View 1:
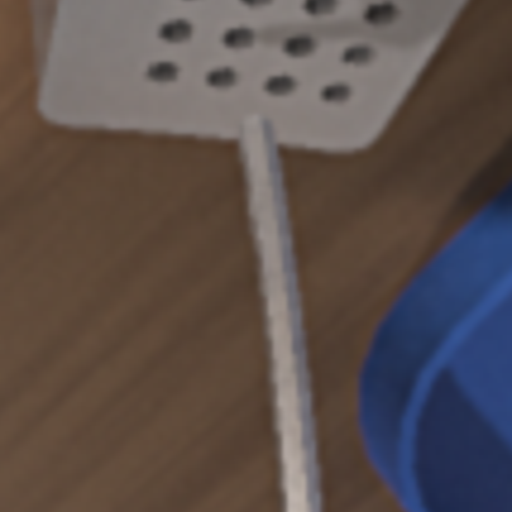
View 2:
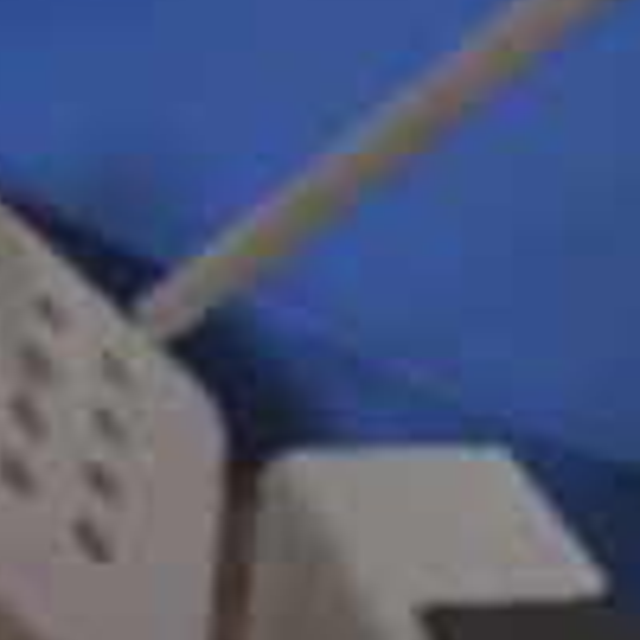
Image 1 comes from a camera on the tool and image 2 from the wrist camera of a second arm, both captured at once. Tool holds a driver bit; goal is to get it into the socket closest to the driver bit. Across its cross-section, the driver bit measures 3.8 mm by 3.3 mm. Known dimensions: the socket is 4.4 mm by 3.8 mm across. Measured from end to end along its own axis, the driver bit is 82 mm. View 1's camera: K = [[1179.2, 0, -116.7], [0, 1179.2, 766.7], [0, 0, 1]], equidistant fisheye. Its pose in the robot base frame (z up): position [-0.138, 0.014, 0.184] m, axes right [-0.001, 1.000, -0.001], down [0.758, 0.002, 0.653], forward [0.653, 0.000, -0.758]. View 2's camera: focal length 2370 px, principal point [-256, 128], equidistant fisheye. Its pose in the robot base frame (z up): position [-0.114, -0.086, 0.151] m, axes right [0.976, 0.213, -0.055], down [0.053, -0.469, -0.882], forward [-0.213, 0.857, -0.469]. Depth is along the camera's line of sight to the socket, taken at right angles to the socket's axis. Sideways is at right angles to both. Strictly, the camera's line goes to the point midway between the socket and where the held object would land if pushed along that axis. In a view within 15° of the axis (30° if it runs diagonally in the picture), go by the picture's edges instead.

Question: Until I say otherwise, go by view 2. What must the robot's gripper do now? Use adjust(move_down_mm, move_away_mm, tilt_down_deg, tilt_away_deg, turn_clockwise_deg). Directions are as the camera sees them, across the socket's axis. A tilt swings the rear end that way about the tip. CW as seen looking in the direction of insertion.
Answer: adjust(0.0, 0.0, 0, 0, 0)
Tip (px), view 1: [254, 123]
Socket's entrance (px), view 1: [240, 38]
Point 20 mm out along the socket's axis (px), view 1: [265, 187]
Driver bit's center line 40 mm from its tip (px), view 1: [298, 482]
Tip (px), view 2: [150, 324]
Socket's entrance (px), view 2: [29, 416]
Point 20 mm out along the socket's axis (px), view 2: [236, 256]
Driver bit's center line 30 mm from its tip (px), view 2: [483, 61]
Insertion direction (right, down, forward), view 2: [-0.64, 0.59, 0.48]
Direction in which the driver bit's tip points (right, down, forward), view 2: [-0.64, 0.59, 0.49]
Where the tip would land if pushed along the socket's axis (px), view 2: [30, 417]
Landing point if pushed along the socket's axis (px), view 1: [240, 38]
